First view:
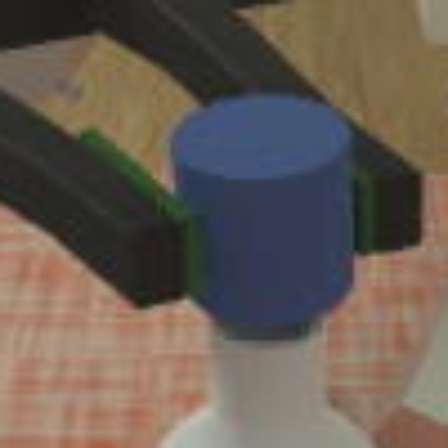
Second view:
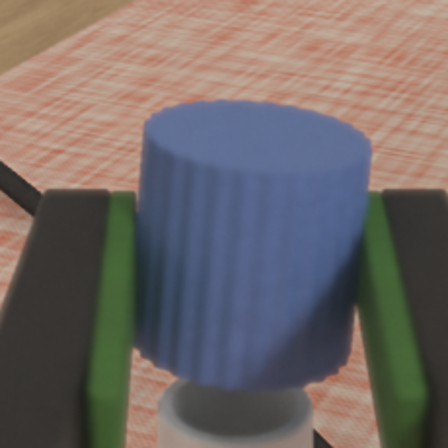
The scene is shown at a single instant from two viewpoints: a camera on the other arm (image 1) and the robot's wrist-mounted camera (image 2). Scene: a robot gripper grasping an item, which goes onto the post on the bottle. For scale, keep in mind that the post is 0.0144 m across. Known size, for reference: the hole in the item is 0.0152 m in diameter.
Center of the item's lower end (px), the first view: (269, 278)
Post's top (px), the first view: (268, 317)
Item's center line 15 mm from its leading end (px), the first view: (262, 170)
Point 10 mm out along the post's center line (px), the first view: (268, 245)
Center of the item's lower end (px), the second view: (239, 338)
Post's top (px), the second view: (235, 403)
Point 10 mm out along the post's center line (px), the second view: (235, 303)
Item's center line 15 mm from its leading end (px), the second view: (253, 184)
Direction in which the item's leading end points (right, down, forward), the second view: [-0.08, 0.98, 0.18]
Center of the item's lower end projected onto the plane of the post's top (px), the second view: (238, 397)
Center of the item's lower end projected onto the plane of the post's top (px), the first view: (269, 321)
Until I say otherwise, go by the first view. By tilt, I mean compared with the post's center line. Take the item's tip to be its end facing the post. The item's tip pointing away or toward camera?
away
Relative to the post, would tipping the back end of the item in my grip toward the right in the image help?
Yes
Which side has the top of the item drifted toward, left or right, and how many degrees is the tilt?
Left, 3°
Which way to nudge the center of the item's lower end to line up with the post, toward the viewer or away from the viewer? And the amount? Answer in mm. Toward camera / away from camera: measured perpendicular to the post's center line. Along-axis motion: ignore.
Away, 1.1 mm
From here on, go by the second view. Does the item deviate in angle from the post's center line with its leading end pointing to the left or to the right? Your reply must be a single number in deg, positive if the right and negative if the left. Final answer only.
-5
